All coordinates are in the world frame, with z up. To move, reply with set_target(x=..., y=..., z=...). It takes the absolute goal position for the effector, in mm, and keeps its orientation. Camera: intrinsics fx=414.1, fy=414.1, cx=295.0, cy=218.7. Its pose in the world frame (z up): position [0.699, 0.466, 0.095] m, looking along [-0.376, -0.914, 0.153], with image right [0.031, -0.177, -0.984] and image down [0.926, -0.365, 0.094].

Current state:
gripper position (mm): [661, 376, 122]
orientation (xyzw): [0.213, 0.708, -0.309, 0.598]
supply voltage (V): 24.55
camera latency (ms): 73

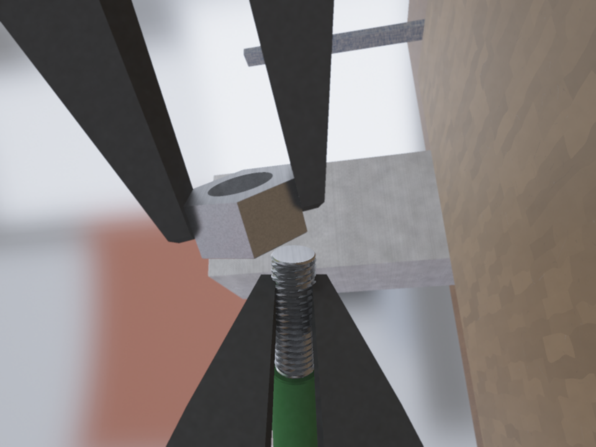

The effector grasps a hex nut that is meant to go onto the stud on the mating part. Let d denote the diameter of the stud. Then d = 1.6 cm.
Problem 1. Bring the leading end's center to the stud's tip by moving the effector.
set_target(x=654, y=337, z=119)
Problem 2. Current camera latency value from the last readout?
73 ms
